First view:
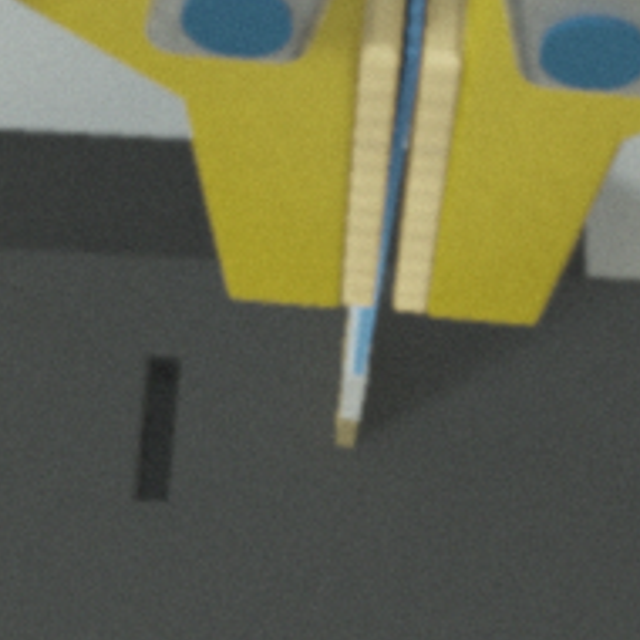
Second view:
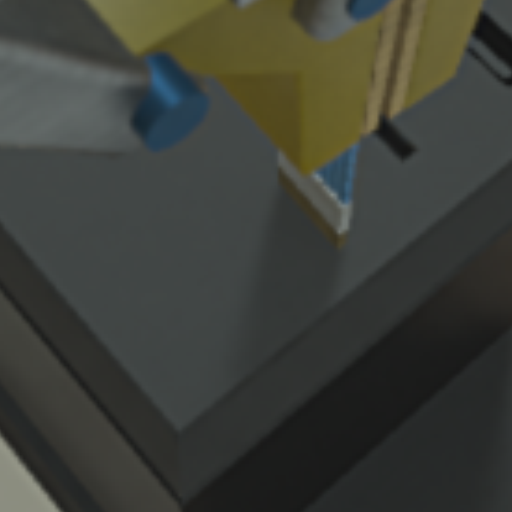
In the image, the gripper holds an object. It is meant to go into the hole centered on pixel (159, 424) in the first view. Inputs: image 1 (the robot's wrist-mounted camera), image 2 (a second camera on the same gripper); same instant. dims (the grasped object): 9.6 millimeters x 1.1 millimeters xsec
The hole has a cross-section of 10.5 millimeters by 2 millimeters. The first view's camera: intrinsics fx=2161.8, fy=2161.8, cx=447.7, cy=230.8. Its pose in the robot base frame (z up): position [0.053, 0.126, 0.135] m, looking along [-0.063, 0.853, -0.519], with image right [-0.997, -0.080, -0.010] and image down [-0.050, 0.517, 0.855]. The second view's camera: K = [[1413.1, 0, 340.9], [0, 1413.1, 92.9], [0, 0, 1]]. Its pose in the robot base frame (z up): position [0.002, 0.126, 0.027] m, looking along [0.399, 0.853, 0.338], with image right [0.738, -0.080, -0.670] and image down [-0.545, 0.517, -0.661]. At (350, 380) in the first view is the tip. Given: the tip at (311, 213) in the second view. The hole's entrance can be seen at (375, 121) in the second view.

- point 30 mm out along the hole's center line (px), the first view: (140, 177)
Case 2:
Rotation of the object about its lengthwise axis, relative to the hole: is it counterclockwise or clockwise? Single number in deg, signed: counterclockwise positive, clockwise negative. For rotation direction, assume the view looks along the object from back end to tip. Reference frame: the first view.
-3
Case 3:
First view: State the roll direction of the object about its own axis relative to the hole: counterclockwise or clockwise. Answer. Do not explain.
clockwise
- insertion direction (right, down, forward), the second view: [-0.08, 0.52, 0.85]
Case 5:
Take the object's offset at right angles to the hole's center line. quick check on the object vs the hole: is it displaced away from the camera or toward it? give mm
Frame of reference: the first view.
away from the camera, 3.1 mm
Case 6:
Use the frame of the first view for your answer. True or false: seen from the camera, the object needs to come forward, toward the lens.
True
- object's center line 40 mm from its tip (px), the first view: (413, 20)
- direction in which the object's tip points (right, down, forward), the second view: [-0.05, 0.49, 0.87]
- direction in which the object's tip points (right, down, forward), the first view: [-0.12, 0.52, 0.85]
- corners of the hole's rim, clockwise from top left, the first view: (150, 352), (180, 354), (168, 498), (137, 497)
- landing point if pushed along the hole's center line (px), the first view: (350, 381)
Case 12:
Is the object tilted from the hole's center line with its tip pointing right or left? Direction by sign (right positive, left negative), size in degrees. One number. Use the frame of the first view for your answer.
-2
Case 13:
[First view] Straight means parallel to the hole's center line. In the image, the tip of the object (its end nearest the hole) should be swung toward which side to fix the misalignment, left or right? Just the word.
right
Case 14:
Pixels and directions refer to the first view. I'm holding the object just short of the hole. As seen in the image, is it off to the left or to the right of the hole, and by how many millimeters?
To the right, 12.5 mm
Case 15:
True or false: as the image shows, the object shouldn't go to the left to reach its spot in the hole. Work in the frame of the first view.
False
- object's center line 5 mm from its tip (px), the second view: (313, 191)
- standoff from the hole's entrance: 0.2 mm
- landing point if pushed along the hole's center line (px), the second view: (311, 213)
